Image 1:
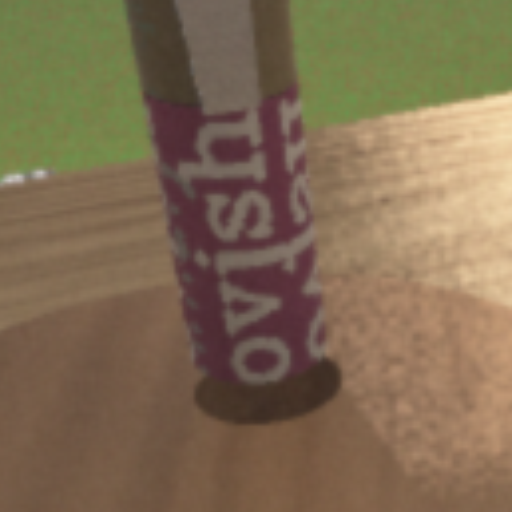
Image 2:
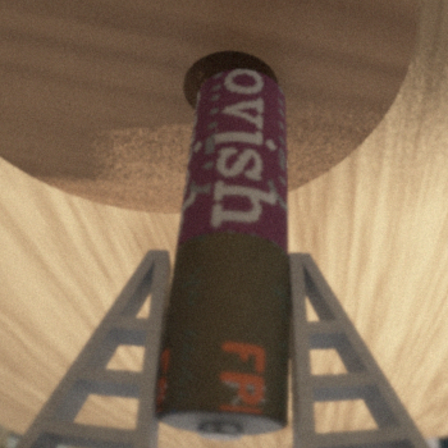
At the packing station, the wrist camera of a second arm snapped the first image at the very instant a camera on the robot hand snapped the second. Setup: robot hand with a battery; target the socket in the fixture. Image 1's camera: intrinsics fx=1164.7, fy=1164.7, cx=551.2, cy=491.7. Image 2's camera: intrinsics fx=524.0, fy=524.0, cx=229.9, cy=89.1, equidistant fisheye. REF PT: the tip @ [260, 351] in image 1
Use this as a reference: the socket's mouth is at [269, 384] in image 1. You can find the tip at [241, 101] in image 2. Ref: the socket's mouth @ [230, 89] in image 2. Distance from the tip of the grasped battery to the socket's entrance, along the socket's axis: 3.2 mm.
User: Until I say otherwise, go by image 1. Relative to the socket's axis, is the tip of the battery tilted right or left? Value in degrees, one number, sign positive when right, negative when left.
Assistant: -2
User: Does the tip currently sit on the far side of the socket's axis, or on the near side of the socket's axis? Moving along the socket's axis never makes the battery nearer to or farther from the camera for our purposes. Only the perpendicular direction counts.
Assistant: Far side
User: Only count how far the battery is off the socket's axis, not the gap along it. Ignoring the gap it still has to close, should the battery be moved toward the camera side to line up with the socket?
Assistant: Yes
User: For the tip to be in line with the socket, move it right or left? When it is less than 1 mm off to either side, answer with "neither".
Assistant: neither
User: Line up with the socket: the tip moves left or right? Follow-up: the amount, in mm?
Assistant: Right, 0.3 mm
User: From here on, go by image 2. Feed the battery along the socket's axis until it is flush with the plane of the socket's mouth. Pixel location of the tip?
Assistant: [241, 88]
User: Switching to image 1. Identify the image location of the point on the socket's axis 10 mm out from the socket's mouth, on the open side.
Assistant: [253, 301]
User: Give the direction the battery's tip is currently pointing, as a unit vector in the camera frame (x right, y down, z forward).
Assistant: [-0.02, 0.80, 0.60]
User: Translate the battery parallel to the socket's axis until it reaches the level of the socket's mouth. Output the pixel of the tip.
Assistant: [264, 377]
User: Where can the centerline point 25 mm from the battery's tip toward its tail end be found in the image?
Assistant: [226, 122]
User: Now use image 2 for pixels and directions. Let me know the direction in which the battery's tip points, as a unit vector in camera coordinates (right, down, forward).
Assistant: [0.06, -0.68, 0.74]
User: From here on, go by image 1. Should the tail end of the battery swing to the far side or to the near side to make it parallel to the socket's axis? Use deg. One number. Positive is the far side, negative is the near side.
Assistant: +1
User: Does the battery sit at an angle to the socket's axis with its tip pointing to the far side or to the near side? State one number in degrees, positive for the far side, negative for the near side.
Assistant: +1
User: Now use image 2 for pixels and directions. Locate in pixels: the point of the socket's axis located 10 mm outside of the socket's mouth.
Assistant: [228, 131]
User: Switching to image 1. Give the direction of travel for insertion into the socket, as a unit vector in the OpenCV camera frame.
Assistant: [0.02, 0.81, 0.59]
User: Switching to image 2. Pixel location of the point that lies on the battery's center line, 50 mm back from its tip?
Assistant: [221, 426]
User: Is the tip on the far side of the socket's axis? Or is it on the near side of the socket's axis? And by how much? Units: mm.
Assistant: Near side, 0.2 mm
